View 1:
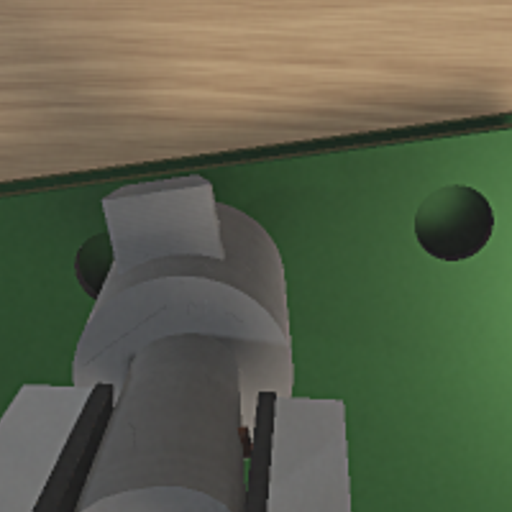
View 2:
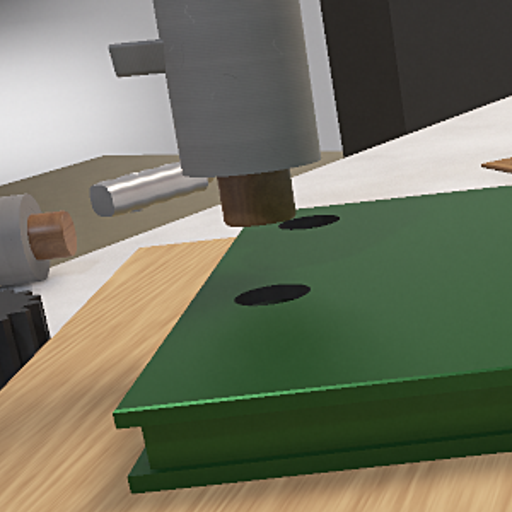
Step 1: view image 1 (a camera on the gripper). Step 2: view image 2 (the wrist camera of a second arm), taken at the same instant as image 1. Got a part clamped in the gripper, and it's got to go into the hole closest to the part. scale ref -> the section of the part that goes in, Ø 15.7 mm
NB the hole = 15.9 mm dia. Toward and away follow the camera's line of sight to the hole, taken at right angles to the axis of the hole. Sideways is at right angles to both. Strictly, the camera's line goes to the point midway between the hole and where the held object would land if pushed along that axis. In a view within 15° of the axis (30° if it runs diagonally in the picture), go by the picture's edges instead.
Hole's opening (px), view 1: [114, 269]
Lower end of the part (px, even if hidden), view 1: [203, 259]
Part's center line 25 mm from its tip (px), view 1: [194, 311]
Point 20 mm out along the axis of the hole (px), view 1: [91, 306]
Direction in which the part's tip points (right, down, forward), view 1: [-0.08, -0.33, 0.94]
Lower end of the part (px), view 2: [260, 220]
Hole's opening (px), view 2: [272, 294]
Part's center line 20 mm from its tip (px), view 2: [246, 127]
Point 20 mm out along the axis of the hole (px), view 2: [255, 199]
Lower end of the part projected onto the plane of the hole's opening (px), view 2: [270, 271]
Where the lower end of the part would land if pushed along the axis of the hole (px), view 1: [209, 240]
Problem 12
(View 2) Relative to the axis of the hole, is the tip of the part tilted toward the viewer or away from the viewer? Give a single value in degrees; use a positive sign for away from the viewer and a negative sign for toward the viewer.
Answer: -3
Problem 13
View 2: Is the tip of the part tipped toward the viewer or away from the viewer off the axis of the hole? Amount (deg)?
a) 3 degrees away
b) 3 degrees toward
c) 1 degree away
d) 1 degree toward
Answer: b
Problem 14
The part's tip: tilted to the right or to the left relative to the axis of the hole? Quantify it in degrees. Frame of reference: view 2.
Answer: 1 degree left
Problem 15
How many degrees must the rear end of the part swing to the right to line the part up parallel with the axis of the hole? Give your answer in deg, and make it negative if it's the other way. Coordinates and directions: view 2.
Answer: -1
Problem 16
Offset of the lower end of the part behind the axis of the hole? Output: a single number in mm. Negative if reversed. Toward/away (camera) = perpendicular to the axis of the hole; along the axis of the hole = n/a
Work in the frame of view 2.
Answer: 20.3
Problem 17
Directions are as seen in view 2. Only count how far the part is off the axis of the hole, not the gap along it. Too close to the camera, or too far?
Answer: Too far.
